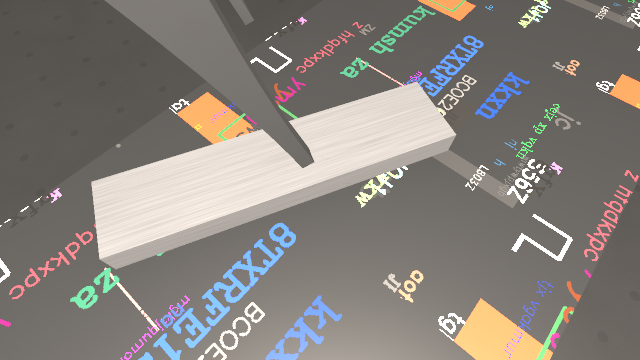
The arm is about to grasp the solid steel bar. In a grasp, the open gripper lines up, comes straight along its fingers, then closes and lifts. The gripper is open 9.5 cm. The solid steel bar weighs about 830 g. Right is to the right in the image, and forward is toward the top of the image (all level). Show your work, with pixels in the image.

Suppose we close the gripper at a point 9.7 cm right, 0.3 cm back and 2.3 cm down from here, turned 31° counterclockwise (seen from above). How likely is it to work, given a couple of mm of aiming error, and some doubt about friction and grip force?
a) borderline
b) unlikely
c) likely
Open fingertips: [379, 76] and [528, 158]
Their height above the table: 0.6 cm
Way in: clear.
The fingers overlap it by 1.0 cm from their tips.
They only catch its edge, so the first finger pushes it aside.
Answer: b
